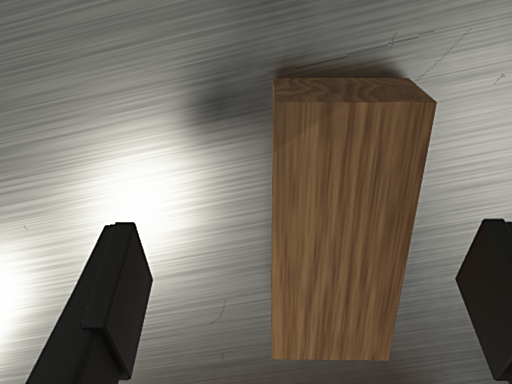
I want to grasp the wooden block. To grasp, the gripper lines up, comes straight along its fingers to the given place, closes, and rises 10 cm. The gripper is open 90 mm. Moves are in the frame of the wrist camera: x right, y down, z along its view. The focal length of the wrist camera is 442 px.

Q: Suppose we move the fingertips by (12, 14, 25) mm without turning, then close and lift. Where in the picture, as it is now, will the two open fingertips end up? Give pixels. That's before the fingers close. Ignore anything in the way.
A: (200, 282) and (467, 281)

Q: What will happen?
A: The fingers miss it, and close on air.

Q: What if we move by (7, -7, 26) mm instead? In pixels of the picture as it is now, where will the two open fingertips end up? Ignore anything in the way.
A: (186, 220) and (452, 217)

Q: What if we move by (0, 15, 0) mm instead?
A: (145, 304) and (467, 303)

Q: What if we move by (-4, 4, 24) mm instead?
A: (150, 255) and (418, 254)

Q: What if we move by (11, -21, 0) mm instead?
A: (183, 178) and (506, 175)

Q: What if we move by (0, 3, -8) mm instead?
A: (137, 267) and (482, 265)
